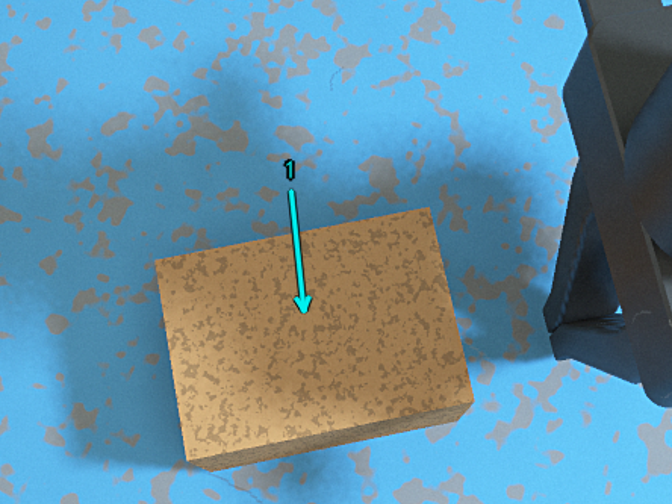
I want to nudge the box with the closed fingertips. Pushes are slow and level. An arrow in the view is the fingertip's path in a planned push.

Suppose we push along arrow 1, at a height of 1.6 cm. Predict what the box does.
It slides along with almost no turn.
